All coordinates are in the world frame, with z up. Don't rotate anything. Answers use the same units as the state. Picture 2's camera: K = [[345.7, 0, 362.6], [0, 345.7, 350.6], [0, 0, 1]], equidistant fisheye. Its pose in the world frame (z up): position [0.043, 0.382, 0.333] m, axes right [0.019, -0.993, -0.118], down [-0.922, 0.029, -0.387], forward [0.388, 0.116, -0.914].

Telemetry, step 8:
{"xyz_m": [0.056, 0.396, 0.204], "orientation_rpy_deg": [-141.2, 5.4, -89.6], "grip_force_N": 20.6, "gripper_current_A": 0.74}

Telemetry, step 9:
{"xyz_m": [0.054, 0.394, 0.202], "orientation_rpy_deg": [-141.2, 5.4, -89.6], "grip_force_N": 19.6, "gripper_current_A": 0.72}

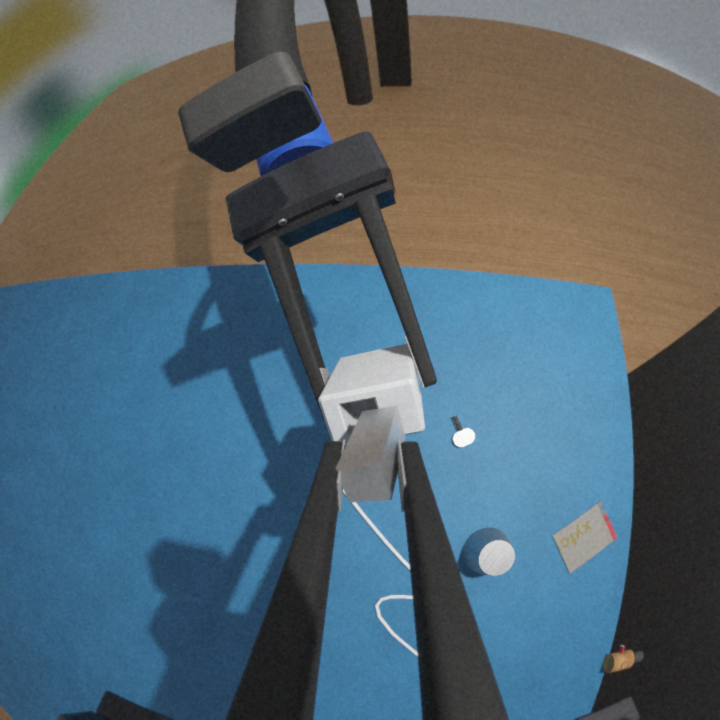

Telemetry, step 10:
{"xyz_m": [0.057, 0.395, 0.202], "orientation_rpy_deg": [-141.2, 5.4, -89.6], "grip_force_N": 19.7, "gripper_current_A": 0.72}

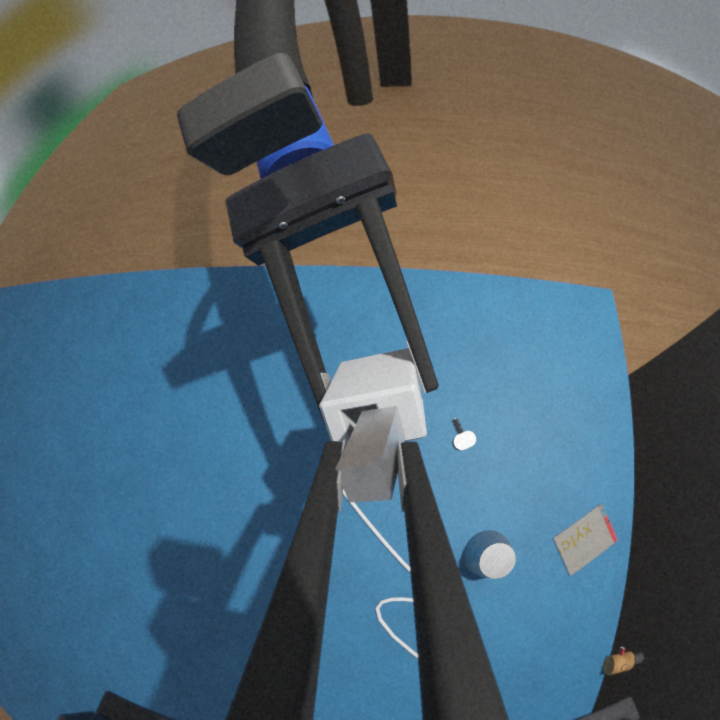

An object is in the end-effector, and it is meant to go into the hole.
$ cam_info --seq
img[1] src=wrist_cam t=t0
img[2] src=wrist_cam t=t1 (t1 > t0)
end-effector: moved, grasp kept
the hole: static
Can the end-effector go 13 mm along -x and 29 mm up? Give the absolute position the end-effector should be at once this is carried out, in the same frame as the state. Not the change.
[0.044, 0.395, 0.231]
